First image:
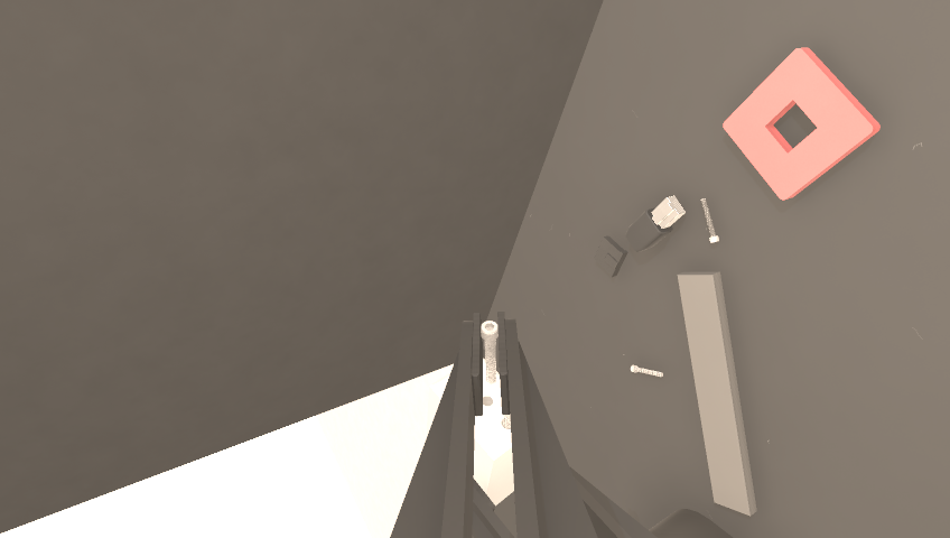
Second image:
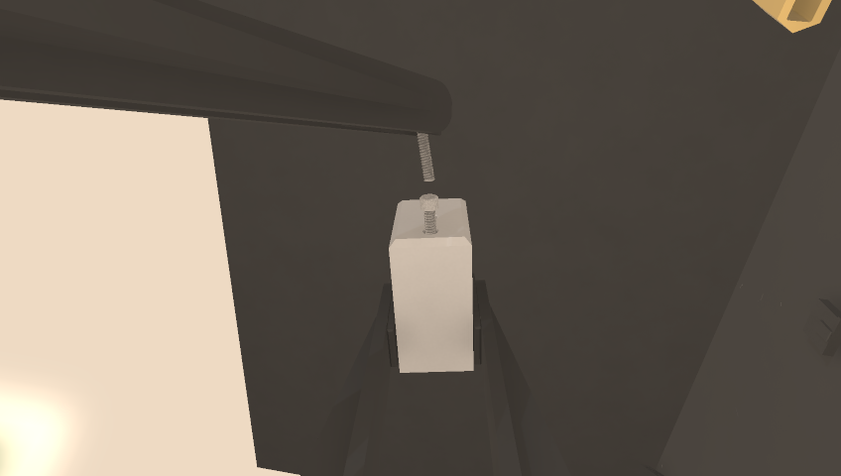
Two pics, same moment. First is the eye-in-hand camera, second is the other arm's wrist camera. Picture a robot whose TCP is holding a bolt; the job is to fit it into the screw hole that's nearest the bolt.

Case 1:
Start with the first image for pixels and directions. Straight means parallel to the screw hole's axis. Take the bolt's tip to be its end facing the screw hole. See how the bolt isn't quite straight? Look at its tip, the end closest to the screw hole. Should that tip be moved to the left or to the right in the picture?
Left

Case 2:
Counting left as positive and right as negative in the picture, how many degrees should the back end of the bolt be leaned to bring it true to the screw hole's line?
-7.2°

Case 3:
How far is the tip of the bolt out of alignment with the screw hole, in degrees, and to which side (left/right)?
7.2 degrees, right

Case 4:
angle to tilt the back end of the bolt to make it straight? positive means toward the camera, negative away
-1.7°

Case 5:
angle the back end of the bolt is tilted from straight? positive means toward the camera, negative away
+1.7°
